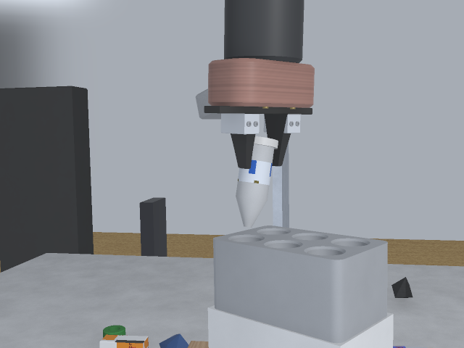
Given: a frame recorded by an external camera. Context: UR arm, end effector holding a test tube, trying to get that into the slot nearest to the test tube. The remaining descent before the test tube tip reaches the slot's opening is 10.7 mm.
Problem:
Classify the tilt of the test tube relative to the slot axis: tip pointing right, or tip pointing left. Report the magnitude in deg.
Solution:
Left, 8°

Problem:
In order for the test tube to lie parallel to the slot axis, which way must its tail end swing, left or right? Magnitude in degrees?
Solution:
Left, 8°

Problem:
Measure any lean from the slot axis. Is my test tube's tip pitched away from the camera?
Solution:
No.

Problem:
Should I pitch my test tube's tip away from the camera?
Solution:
Yes.

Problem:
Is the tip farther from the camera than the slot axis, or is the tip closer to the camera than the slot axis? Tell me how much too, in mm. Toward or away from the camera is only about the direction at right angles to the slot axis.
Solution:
Hard to tell from this view: somewhere between 17 mm closer and 1 mm farther. I'd look again from closer, or from another side.
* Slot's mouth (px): (246, 238)
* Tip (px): (247, 226)
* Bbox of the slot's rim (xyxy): [230, 235, 262, 241]
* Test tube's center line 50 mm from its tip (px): (255, 171)
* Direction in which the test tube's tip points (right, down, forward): [-0.13, 0.99, -0.04]
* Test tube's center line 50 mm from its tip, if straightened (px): (246, 171)
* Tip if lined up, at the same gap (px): (246, 226)
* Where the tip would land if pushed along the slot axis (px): (247, 238)
